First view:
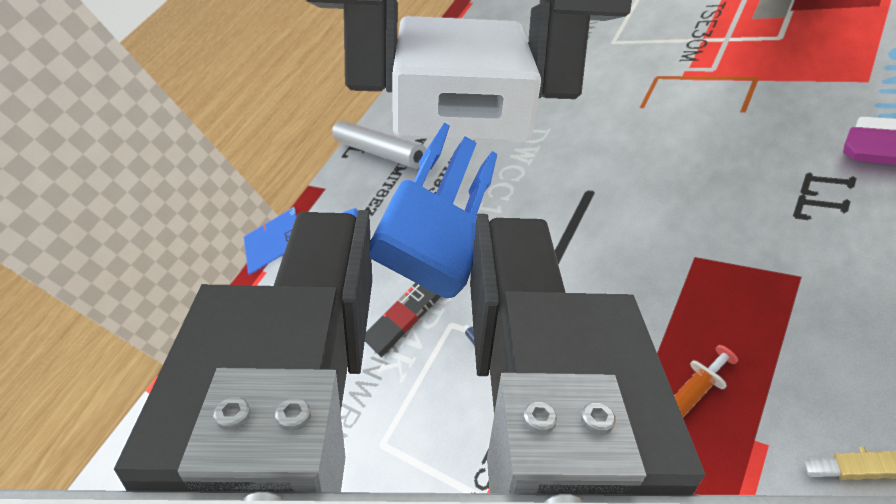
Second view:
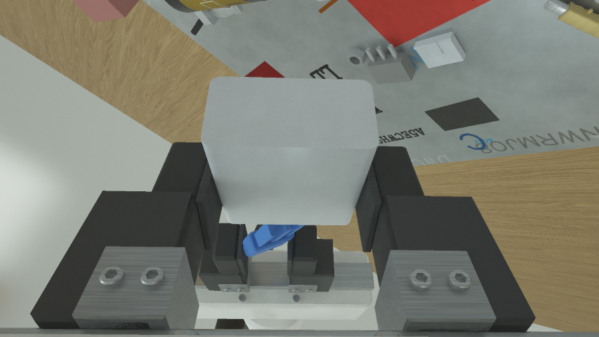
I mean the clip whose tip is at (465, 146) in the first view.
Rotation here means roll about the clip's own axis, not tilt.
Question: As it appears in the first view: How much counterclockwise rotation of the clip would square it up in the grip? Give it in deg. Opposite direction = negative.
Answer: 23
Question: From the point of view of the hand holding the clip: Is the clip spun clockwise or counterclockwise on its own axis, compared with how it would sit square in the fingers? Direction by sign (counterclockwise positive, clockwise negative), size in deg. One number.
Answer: -23
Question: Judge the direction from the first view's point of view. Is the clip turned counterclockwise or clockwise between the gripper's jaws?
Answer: clockwise
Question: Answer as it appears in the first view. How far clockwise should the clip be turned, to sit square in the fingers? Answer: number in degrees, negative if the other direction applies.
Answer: -23
